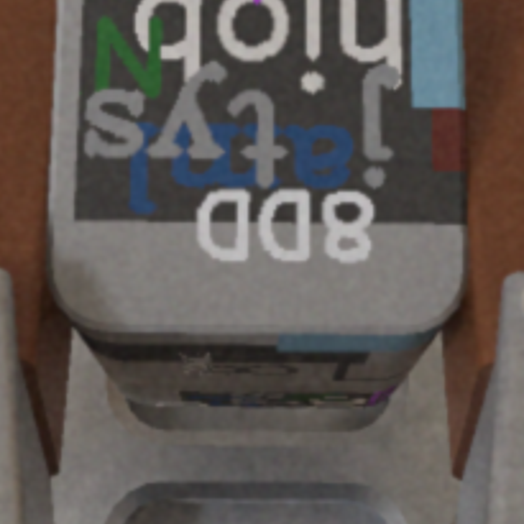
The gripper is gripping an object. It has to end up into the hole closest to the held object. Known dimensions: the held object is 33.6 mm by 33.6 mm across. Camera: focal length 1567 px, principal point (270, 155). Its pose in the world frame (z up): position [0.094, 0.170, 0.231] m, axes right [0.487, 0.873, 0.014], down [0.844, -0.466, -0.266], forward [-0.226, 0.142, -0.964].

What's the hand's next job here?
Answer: It's lined up and straight, so push it straight in.

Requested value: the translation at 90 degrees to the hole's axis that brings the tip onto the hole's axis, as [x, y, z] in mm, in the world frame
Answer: [0.0, 0.2, 0.0]

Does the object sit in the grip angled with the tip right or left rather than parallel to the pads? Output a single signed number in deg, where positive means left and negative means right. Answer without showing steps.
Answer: 0.0

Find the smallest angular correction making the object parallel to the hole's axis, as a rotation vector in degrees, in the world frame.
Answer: [0, 0, 0]

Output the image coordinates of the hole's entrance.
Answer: (258, 294)

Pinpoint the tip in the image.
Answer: (257, 259)

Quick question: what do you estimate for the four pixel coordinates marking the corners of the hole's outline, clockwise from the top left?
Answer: (128, 164), (389, 167), (393, 430), (120, 428)

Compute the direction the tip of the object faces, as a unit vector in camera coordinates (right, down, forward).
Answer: [-0.01, 0.26, 0.96]

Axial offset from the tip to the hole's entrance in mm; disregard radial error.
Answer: Can't tell exactly from nearly end-on: roughly 5 to 27 mm. A side view would help.

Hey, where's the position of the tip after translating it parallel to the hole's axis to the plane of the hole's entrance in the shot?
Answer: (256, 295)

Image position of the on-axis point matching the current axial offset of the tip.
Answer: (259, 258)
